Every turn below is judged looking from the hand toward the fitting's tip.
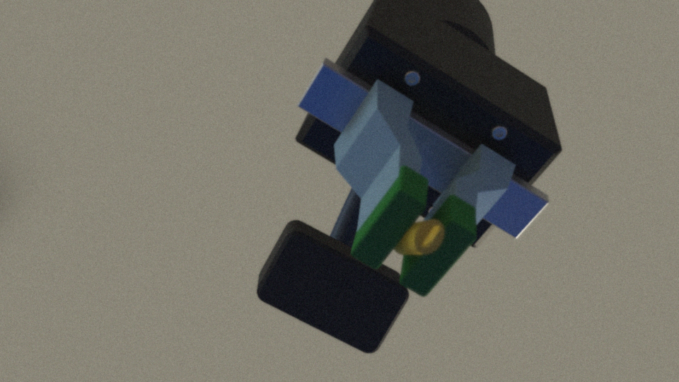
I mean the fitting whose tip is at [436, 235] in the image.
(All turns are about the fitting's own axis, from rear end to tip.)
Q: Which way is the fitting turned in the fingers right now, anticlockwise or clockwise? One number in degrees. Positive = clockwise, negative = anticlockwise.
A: -5
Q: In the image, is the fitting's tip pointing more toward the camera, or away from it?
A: toward
